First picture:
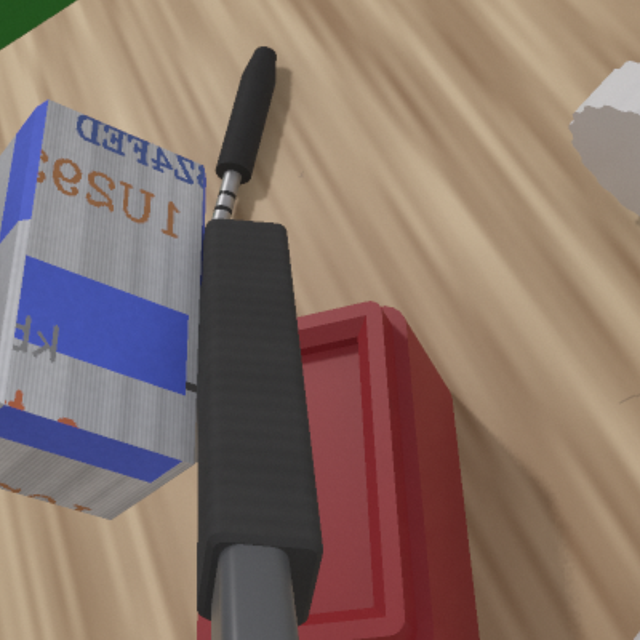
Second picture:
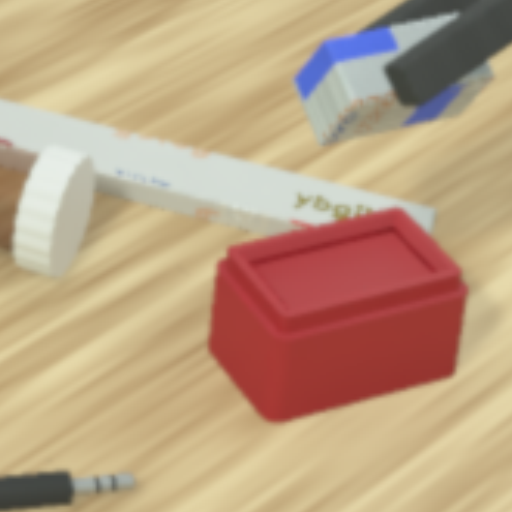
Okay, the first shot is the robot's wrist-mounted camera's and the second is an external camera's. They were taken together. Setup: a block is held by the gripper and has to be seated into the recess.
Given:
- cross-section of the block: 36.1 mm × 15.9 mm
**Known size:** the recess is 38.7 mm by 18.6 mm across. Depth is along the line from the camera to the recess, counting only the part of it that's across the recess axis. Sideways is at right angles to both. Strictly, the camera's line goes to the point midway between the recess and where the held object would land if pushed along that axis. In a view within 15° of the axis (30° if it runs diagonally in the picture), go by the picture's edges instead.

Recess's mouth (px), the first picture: (293, 466)
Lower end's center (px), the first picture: (166, 338)
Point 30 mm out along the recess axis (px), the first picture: (194, 357)
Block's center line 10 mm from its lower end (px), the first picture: (83, 308)
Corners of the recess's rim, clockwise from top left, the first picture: (232, 356), (353, 330), (368, 602), (227, 618)
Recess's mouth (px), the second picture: (344, 259)
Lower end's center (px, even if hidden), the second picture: (374, 100)
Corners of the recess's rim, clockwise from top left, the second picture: (249, 254), (394, 219), (439, 265), (290, 302)
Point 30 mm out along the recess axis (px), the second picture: (358, 148)
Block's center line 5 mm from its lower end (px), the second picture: (383, 90)
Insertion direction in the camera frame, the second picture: [-0.05, 0.92, 0.39]
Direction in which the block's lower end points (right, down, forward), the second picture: [-0.26, 0.58, 0.77]
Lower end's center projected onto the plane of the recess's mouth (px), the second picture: (354, 251)
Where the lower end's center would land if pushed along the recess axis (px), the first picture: (308, 492)
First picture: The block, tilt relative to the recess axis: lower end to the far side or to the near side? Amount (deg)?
Near side, 20 degrees
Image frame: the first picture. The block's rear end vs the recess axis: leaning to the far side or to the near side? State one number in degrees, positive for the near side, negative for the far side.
-20
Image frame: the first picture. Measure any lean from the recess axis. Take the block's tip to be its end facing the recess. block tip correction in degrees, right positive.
-25
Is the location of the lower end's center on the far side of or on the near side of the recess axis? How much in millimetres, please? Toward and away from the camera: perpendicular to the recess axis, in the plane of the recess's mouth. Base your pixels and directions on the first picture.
Near side, 4.4 mm
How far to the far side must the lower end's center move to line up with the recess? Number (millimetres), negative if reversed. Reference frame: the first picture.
4.4
